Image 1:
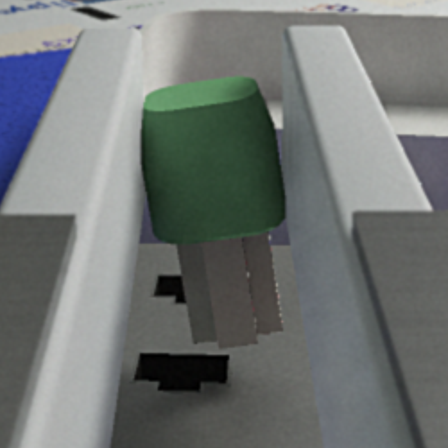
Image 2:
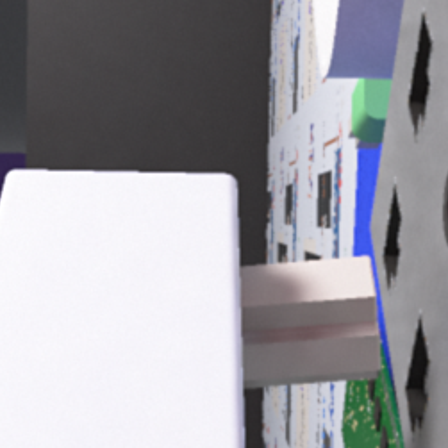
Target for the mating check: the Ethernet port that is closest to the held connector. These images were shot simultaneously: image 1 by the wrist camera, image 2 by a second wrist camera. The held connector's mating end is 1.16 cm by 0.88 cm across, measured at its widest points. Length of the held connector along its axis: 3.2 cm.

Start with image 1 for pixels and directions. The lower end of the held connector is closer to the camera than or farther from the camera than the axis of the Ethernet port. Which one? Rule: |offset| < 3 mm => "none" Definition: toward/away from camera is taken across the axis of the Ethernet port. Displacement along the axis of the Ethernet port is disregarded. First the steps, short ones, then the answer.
Image 1: tip at (237, 326), Ethernet port at (182, 367)
Image 2: tip at (375, 317), Ethernet port at (416, 375)
Let g be the gap along the axis, d the offset away from image 1's camera, and s the offset to the right in image 1
s ≈ 7.3 mm
In image 1 it looks 5.0 mm out along the axis: 0.86 g + 0.51 d - 0.01 s = 5.0
In image 2 it looks -6.1 mm across the axis (down is positive): -0.69 d - 0.73 s = -6.1
Solving: g = 5.2 mm, d = 1.1 mm
Final answer: none
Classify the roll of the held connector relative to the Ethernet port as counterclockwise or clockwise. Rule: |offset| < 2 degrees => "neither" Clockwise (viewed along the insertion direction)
Counterclockwise
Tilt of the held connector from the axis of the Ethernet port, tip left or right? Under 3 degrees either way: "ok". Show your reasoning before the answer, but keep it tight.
Tip at (237, 326)
30 mm back along its center line: (202, 109)
If it were straight, that would be at (236, 107)
The difference has a component of 33.6 px left
At about 8.06 px/mm, that's 33.6 / 8.06 = 4.2 mm
Its back end leans asin(4.2 / 30) = 8° that way, so its tip points right
Final answer: Right
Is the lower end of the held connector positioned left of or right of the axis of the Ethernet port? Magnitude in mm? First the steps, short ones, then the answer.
Tip at (237, 326), Ethernet port at (182, 367)
Gap along the axis ≈ 5.2 mm
Pushed straight in, it lands at (237, 362)
Its miss has a component of 55.7 px right
Scale that way ≈ 7.62 px/mm
Offset = 55.7 / 7.62 = 7.3 mm
Final answer: 7.3 mm right
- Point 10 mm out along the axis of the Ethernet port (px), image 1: (180, 298)
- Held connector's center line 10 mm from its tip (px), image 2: (281, 325)
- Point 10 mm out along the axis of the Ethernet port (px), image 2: (325, 374)
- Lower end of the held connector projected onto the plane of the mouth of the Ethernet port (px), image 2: (424, 318)
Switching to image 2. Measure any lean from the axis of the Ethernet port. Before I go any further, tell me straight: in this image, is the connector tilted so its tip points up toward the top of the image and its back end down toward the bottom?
Yes
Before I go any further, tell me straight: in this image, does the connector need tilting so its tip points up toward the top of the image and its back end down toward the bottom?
No
